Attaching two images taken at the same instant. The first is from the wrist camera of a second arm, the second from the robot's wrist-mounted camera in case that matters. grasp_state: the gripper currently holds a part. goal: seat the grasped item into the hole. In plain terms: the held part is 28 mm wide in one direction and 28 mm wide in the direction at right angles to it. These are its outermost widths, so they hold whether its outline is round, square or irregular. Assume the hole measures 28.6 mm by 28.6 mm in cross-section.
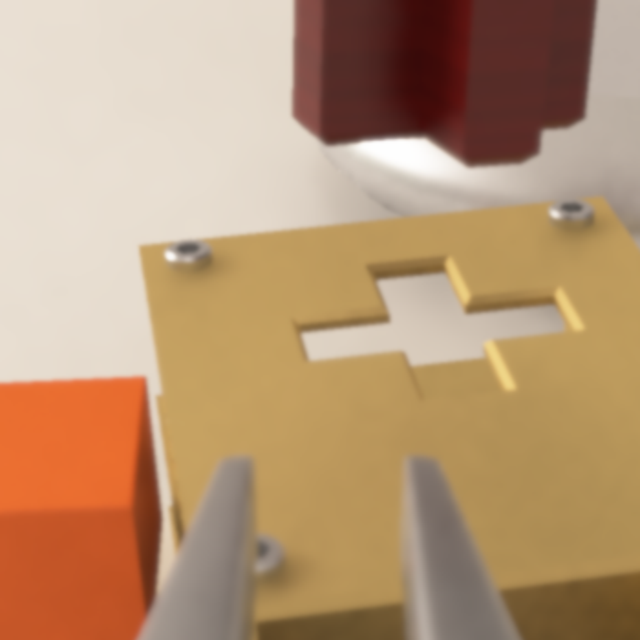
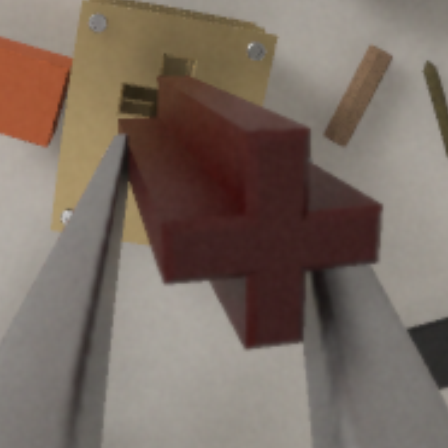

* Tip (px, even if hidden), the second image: (173, 131)
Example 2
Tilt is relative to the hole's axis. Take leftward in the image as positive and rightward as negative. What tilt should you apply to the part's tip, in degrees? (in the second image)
-6°
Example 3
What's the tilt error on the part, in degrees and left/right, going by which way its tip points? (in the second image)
6° left
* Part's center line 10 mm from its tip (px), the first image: (445, 25)
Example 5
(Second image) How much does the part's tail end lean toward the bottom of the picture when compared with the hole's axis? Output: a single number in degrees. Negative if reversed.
-6
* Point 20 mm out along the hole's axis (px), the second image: (173, 124)
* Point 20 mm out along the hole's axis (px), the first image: (436, 145)
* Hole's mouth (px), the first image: (436, 322)
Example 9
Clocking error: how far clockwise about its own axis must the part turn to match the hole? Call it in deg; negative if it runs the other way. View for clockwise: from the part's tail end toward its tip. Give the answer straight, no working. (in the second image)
+11
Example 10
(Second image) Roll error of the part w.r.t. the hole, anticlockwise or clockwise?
Anticlockwise
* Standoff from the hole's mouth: 22 mm
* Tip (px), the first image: (438, 130)
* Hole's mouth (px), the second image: (171, 107)
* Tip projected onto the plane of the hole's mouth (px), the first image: (438, 327)
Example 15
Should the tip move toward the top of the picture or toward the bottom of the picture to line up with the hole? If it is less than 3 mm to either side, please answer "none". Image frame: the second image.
none
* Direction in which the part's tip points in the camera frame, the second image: [-0.19, -0.21, 0.96]
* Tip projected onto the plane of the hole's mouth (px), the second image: (170, 111)
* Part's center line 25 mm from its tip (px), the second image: (189, 149)
